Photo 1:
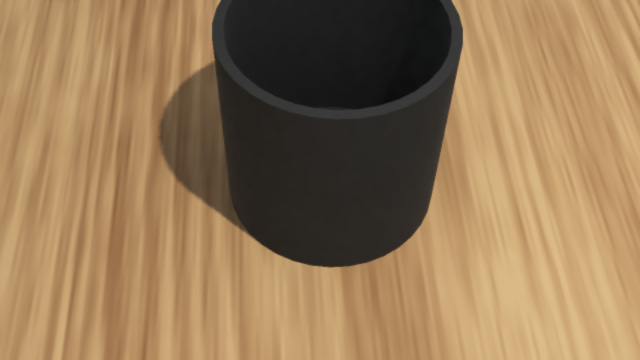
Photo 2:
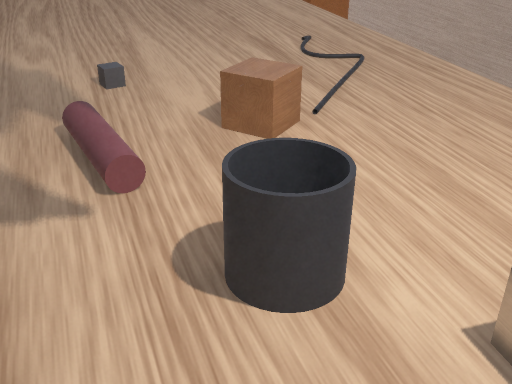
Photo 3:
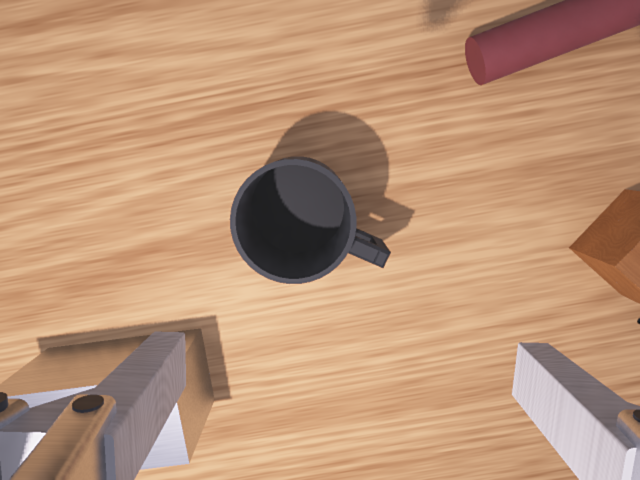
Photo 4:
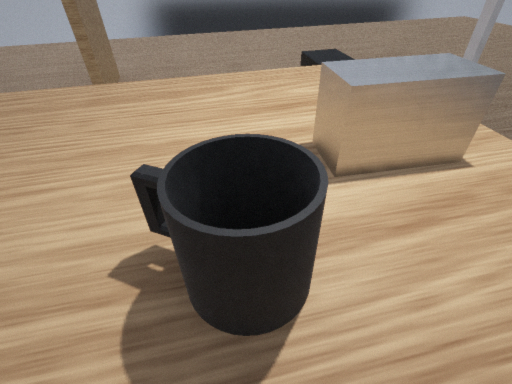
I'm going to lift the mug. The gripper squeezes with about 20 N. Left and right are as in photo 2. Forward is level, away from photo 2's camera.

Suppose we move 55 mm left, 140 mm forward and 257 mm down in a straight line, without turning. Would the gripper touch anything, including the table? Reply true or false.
false
